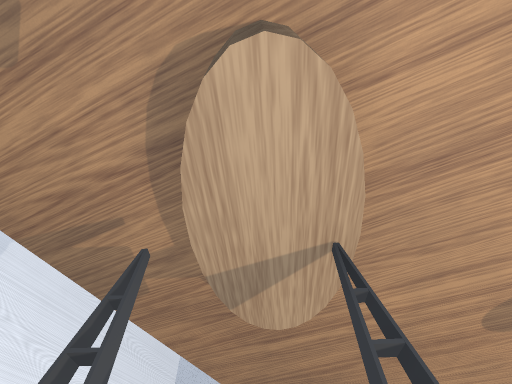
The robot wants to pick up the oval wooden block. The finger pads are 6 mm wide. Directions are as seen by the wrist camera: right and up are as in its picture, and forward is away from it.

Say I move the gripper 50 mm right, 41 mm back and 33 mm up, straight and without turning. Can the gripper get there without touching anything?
Yes
